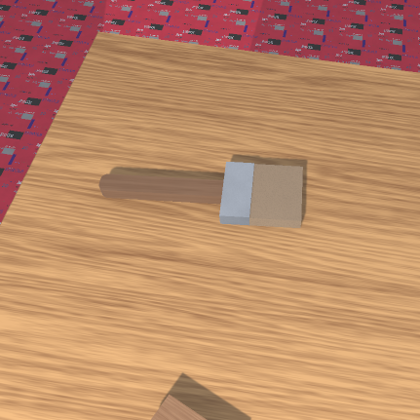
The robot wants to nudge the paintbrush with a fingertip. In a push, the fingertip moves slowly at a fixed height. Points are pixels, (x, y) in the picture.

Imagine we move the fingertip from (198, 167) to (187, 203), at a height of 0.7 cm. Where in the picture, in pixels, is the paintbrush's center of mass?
(226, 192)

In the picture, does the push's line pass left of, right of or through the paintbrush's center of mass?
Left of it

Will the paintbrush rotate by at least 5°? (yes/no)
yes
